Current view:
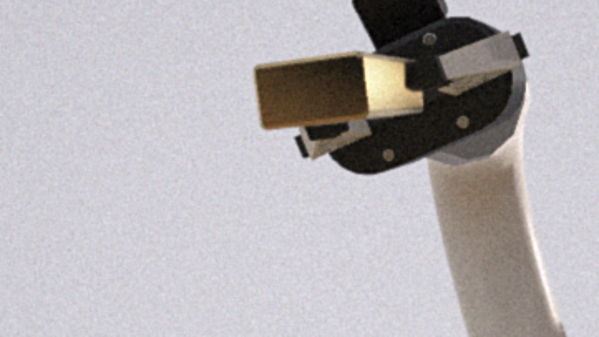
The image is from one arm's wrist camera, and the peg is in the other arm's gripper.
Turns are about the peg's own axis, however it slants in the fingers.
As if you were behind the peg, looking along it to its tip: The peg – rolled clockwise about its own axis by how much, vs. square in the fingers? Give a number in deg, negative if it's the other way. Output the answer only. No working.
-17

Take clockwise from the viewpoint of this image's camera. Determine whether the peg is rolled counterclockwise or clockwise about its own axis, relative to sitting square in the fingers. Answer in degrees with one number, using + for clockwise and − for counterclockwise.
17

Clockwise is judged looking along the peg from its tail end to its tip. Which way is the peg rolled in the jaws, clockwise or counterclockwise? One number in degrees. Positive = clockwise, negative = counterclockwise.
-17

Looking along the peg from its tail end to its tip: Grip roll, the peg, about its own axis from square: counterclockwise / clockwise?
counterclockwise
